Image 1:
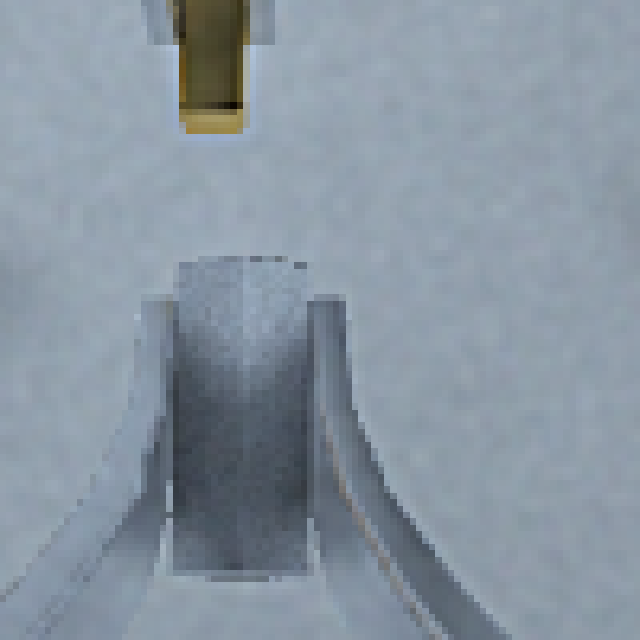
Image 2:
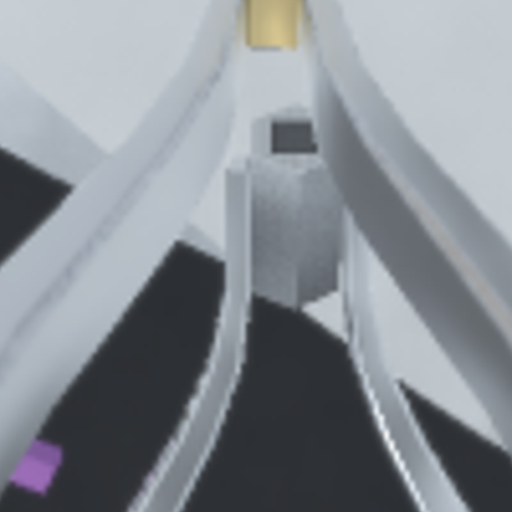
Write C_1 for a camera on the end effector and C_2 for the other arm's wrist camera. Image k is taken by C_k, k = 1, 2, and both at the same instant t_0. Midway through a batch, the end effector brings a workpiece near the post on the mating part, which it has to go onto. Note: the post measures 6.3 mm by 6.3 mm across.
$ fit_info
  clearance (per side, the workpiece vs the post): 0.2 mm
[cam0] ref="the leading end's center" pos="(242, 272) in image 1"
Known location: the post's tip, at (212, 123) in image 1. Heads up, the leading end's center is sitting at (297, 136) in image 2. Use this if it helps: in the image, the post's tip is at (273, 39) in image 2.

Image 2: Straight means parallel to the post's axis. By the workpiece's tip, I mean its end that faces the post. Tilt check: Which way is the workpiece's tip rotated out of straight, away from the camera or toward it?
The tip is rotated 5.0° toward the camera.

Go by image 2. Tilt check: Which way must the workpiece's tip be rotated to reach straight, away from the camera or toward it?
The tip must be rotated 5.0° away from the camera.
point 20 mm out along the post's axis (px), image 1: (208, 319)
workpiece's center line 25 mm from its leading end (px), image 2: (294, 260)
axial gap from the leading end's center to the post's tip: 15.3 mm
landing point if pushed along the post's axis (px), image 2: (299, 38)
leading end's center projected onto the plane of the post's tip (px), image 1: (244, 123)

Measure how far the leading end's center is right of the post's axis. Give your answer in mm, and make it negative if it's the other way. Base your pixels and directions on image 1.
3.1

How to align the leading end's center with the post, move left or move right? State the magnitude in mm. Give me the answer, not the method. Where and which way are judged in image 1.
left, 3.1 mm
